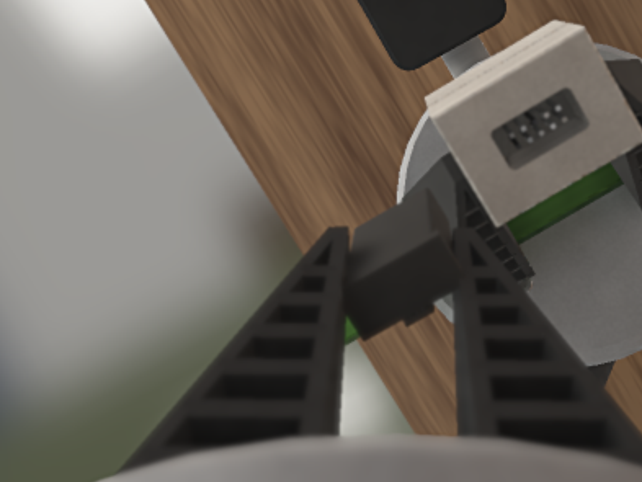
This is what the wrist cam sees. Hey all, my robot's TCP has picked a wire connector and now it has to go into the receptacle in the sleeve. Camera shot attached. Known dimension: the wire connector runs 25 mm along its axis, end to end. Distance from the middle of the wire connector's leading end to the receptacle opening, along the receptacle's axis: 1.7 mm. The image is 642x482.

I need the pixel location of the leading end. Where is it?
[401, 225]

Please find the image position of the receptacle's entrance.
[540, 129]

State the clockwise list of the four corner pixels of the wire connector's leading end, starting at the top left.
[352, 229], [428, 185], [450, 222], [375, 265]

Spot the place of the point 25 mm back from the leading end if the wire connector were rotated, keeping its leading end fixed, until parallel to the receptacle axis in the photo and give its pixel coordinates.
[403, 286]

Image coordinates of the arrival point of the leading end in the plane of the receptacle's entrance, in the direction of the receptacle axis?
[401, 222]

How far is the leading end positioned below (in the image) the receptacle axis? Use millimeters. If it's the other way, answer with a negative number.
14.1

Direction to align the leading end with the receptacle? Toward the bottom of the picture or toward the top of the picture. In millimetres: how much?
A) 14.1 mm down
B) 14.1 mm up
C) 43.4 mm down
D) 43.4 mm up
B

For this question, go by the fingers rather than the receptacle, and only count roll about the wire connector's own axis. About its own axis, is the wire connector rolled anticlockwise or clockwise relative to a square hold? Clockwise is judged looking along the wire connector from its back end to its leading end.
anticlockwise

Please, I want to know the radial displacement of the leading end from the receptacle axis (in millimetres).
25.1 mm
